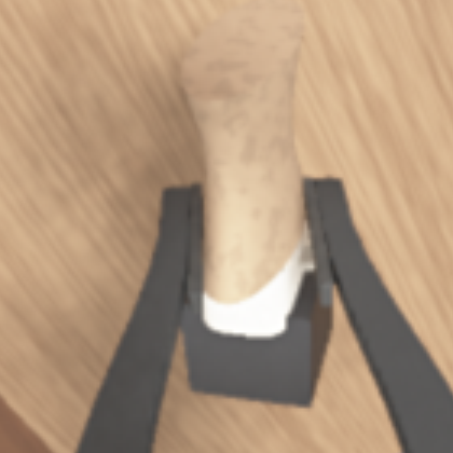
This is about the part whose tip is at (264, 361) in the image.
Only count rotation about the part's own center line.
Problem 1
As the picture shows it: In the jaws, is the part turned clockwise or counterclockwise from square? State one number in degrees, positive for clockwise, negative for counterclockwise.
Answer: 17
